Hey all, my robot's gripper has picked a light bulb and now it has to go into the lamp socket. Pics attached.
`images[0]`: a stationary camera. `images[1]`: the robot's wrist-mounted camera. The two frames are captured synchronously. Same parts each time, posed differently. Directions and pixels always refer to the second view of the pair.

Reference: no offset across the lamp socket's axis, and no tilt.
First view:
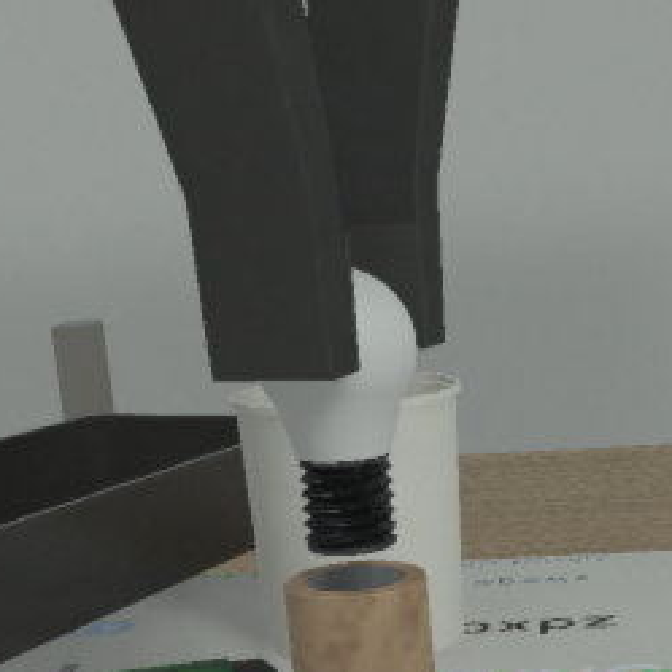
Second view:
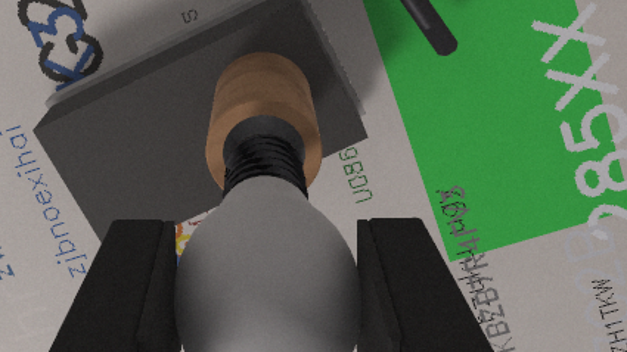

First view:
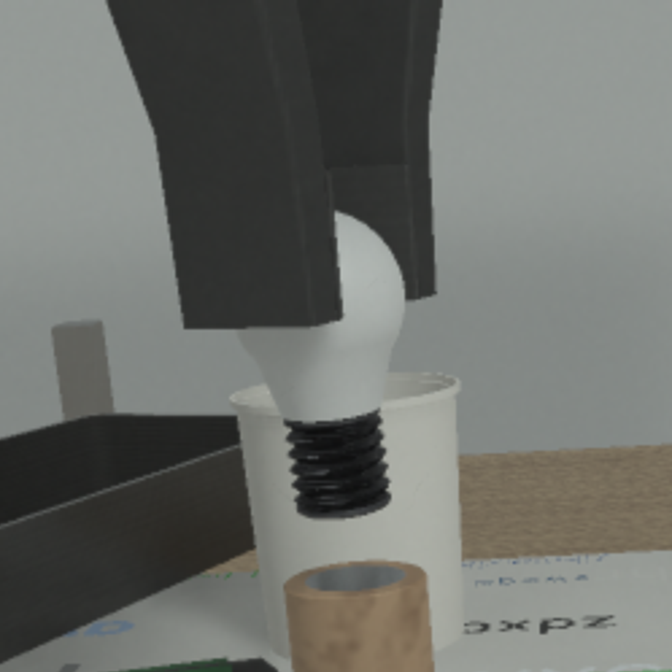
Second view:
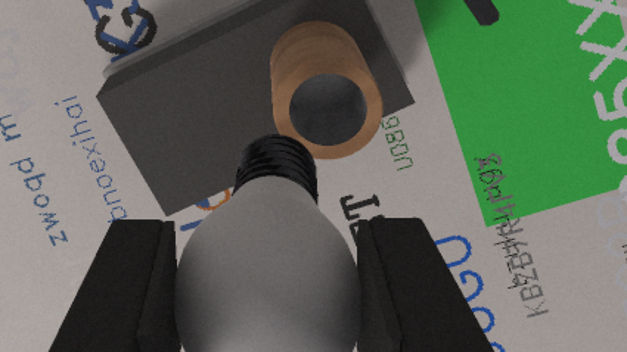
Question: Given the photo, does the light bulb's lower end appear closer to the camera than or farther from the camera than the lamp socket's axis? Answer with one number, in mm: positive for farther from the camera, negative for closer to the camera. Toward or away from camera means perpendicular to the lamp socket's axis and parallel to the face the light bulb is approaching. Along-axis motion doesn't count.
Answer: 3.6
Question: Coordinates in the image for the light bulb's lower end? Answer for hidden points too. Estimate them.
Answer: (277, 168)
